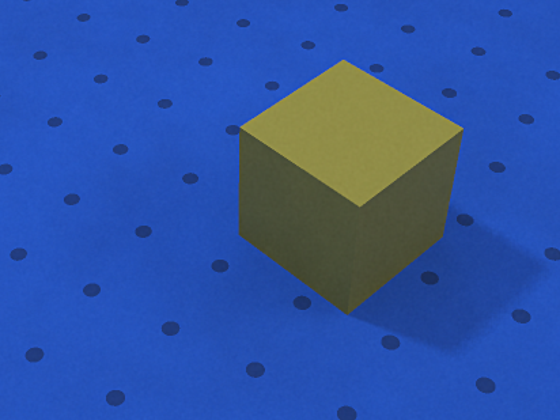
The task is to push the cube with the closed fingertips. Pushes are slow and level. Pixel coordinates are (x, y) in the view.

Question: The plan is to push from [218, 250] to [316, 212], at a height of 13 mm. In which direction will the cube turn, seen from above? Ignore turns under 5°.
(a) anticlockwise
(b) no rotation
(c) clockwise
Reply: c
